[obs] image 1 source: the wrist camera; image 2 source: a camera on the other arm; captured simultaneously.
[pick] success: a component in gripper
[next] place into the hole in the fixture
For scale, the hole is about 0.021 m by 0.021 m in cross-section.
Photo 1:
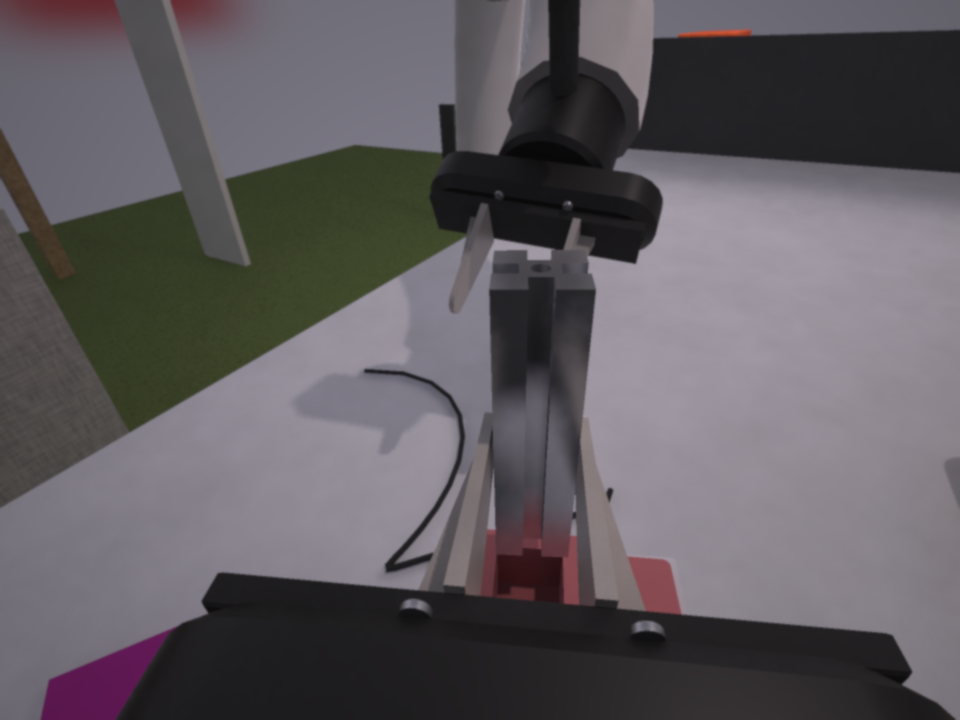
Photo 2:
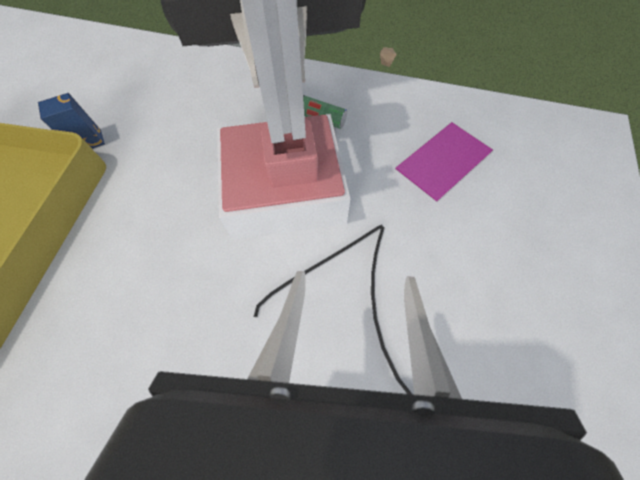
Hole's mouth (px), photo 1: (528, 578)
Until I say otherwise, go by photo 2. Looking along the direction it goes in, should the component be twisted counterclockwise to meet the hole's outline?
No.
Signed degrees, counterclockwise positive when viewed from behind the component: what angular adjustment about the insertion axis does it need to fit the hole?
-3
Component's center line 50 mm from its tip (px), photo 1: (536, 390)
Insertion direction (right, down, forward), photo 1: [0.03, 0.83, 0.55]
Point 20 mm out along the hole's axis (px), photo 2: (284, 116)
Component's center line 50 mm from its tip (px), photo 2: (274, 43)
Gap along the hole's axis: 16.9 mm
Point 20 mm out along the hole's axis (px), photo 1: (530, 536)
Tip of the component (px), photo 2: (286, 127)
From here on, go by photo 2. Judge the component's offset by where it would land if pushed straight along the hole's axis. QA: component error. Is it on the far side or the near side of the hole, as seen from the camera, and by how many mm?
Near side, 5.9 mm
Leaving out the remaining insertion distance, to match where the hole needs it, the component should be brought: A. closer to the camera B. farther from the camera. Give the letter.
B
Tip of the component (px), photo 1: (531, 525)
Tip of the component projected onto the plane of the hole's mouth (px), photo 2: (288, 147)
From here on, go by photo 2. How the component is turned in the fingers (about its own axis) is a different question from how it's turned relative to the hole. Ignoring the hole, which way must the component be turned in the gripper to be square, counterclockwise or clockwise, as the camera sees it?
It must be turned clockwise in the gripper.
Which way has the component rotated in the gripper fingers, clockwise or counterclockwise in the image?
Counterclockwise
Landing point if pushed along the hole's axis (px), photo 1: (530, 560)
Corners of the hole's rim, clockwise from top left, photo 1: (497, 545), (562, 550), (564, 615), (490, 608)
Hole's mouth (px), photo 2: (288, 140)
